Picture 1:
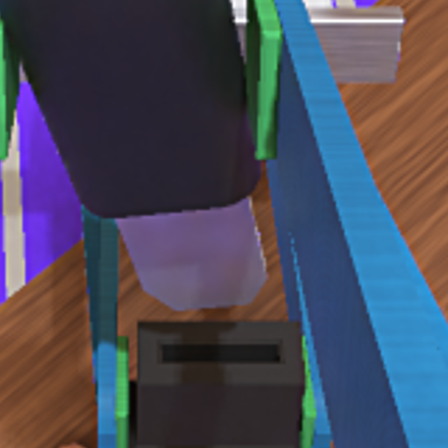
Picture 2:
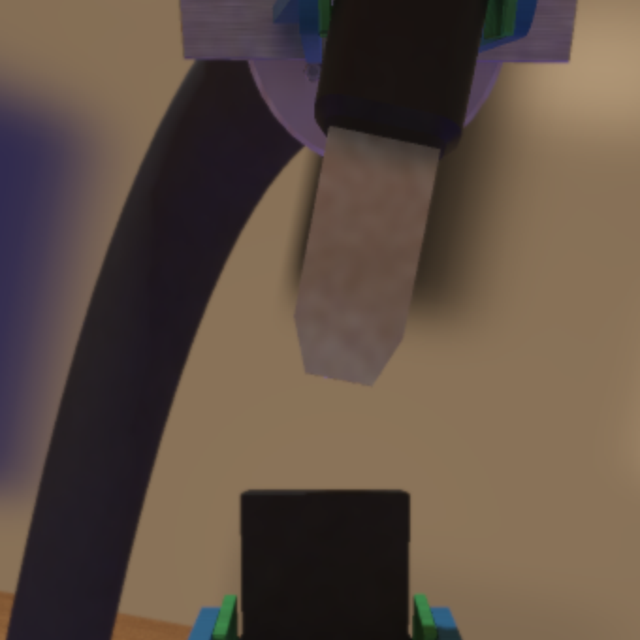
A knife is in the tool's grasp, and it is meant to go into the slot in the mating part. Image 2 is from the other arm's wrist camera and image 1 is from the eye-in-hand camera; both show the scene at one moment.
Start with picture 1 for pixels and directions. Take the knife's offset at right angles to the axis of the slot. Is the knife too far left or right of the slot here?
left
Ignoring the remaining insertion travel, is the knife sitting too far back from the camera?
No.
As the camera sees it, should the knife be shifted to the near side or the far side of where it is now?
the far side
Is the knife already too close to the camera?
Yes
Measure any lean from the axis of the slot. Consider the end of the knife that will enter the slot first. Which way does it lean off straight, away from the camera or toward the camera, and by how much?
Away from the camera, 3°
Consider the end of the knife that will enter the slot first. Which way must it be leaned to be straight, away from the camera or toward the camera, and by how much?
Toward the camera, 3°
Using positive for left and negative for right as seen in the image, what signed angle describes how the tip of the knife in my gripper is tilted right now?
-11°
